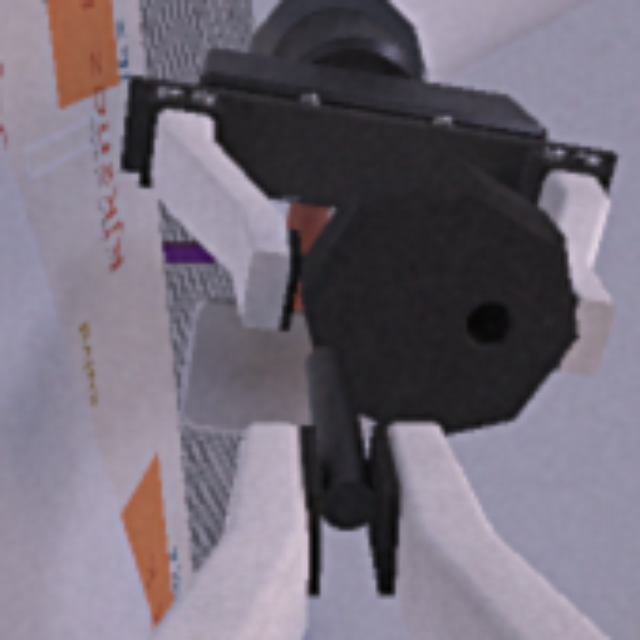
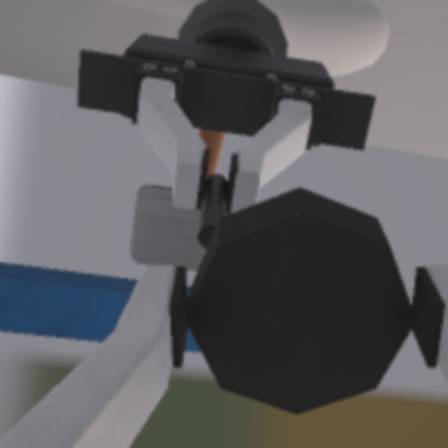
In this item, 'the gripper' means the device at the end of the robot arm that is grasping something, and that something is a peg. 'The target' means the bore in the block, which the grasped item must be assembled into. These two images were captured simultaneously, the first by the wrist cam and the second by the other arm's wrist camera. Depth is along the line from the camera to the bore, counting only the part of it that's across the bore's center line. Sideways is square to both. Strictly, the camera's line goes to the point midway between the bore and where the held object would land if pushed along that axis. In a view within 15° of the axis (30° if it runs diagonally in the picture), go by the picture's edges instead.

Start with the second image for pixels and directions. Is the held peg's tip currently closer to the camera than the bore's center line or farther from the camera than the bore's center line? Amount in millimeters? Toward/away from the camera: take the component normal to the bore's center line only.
closer, 4 mm
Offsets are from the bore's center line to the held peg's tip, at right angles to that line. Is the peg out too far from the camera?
No
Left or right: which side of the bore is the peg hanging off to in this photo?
left
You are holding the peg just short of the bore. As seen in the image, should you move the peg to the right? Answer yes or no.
Yes
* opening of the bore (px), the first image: (489, 325)
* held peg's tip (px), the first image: (327, 366)
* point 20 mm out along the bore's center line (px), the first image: (515, 376)
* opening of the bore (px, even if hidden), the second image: (330, 285)
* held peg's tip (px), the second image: (210, 237)
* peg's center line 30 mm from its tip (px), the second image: (215, 194)
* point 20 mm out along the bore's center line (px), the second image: (321, 247)
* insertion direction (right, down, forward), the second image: [0.00, 0.44, -0.90]
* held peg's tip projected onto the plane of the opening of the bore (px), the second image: (205, 275)
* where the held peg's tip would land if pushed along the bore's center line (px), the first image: (319, 314)
